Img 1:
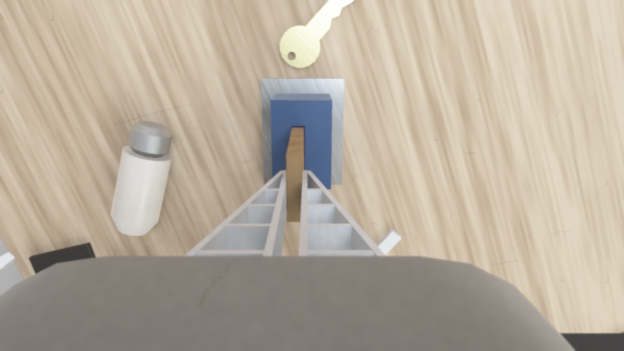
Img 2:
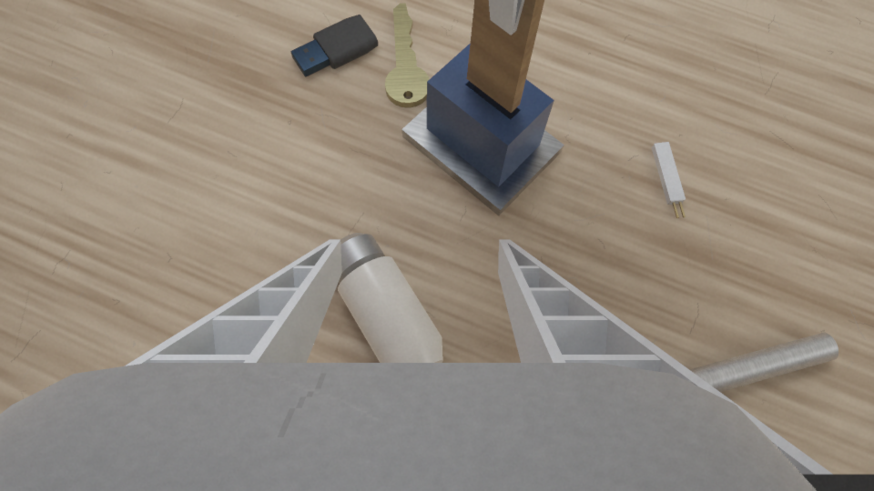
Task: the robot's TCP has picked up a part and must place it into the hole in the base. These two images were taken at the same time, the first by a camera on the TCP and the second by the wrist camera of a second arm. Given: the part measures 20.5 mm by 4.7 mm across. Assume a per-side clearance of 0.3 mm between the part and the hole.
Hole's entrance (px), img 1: x=298, y=151
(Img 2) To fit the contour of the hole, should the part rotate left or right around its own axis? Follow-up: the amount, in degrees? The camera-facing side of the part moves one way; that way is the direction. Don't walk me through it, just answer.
0°
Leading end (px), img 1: x=298, y=152
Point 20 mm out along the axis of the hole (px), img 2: x=498, y=61
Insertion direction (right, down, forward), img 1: [0.01, -0.25, 0.97]
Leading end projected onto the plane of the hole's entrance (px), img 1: x=298, y=150
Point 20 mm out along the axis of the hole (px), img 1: x=296, y=162
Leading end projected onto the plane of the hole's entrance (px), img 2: x=492, y=96
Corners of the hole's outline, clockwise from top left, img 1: x=291, y=126, x=304, y=126, x=304, y=175, x=292, y=175
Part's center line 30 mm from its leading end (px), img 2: x=502, y=34
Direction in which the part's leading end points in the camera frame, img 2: [-0.02, 0.37, 0.93]
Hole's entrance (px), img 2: x=492, y=97
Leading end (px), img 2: x=493, y=91
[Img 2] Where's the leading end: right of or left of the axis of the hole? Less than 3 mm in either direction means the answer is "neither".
neither
